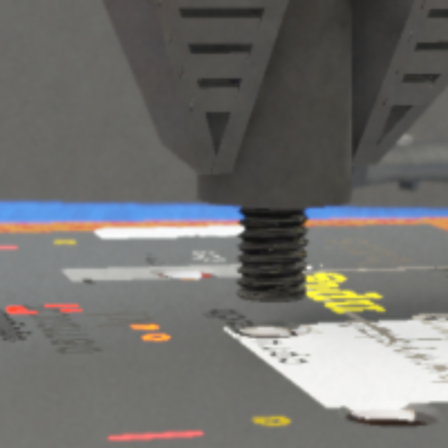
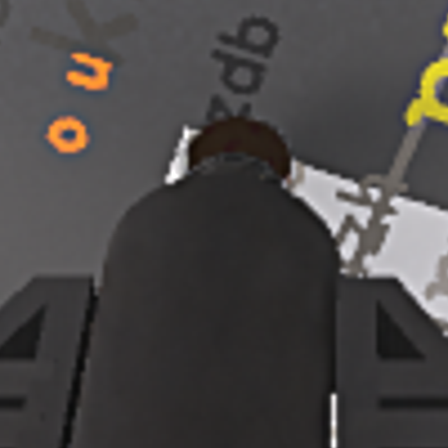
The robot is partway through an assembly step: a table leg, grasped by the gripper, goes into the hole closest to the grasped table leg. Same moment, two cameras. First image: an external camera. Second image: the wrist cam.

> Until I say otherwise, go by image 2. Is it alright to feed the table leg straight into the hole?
Yes. It's lined up and straight, so guide it straight in.
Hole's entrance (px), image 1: [269, 329]
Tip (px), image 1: [271, 296]
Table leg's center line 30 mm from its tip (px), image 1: [277, 70]
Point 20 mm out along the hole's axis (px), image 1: [272, 182]
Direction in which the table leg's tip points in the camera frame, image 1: [-0.02, 0.95, 0.31]
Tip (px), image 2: [235, 193]
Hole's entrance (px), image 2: [237, 167]
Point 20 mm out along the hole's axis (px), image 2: [221, 287]
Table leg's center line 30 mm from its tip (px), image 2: [208, 400]
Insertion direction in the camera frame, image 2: [0.00, -0.44, 0.90]
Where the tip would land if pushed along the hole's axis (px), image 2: [238, 168]
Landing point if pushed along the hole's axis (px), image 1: [270, 329]
